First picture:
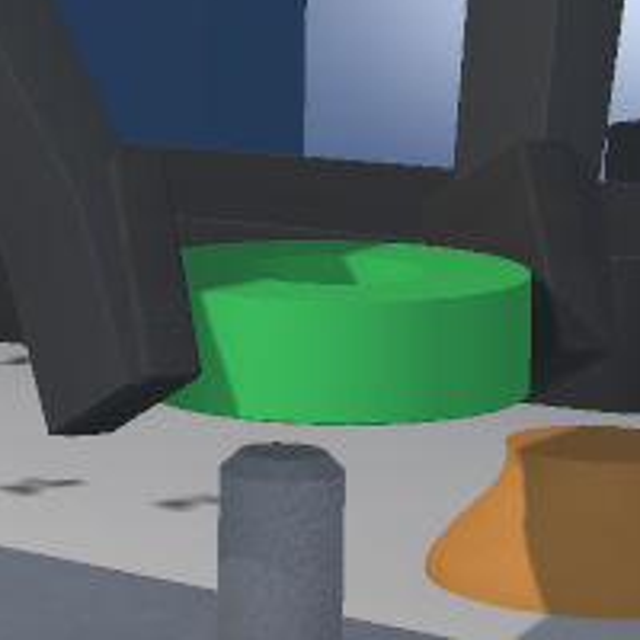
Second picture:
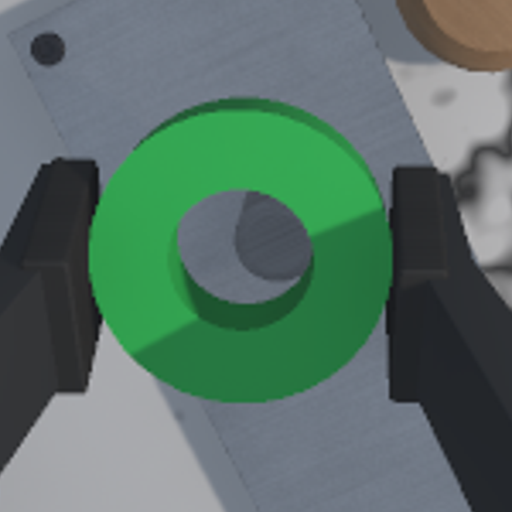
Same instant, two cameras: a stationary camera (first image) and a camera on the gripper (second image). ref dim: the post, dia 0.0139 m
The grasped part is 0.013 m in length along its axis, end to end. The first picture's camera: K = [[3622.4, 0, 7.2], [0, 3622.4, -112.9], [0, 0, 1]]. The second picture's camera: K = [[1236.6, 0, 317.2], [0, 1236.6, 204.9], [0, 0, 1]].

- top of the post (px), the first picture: x=282, y=451
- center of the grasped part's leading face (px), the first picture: x=330, y=386
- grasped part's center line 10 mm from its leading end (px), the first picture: x=331, y=296
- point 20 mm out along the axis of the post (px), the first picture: x=285, y=270
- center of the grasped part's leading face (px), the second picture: x=245, y=238
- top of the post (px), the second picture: x=276, y=243
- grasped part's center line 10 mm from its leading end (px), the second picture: x=242, y=255
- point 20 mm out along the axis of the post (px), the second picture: x=270, y=278
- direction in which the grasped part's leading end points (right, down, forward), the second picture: [0.00, -0.22, 0.98]
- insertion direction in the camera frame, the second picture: [0.01, -0.22, 0.98]
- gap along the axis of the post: 7 mm
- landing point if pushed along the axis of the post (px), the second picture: x=249, y=226
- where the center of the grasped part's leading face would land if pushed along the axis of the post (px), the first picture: x=329, y=453

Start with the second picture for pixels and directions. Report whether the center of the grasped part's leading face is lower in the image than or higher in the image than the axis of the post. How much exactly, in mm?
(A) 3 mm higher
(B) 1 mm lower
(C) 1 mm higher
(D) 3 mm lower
A

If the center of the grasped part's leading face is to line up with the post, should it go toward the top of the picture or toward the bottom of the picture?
down

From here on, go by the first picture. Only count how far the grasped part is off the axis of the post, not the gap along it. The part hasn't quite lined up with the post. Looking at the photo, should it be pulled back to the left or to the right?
It should be pulled back to the left.
